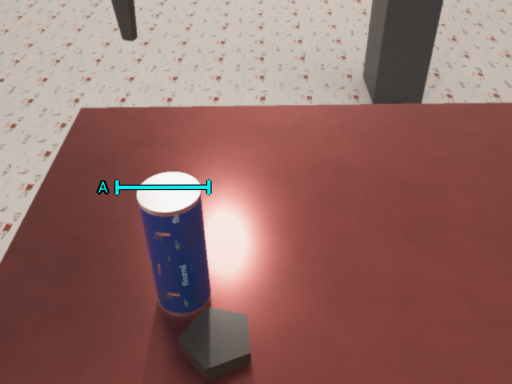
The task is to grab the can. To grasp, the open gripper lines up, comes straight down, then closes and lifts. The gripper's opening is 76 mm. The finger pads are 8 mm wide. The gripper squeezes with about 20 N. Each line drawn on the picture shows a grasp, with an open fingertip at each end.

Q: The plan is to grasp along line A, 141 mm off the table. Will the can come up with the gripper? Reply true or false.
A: false
